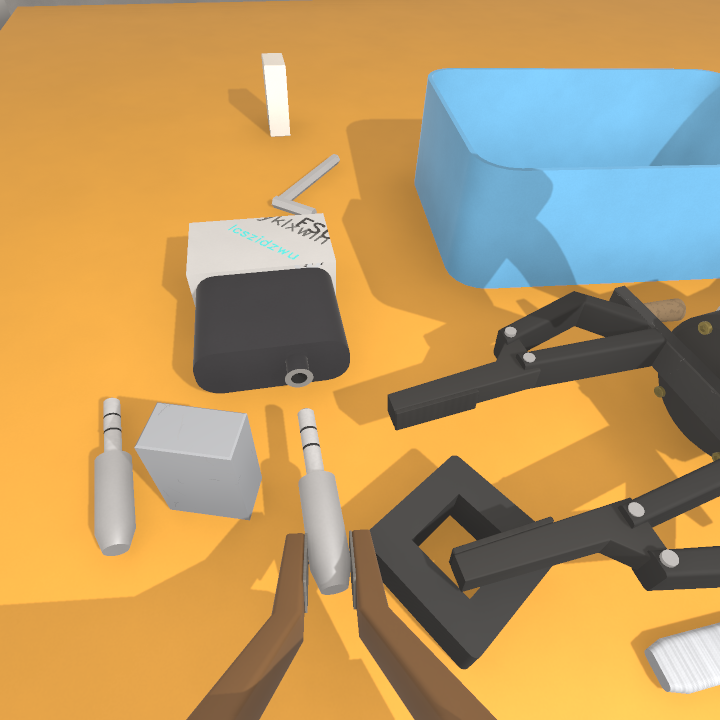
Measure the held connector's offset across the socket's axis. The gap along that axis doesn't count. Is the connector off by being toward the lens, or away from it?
Toward the lens, 3.0 mm.
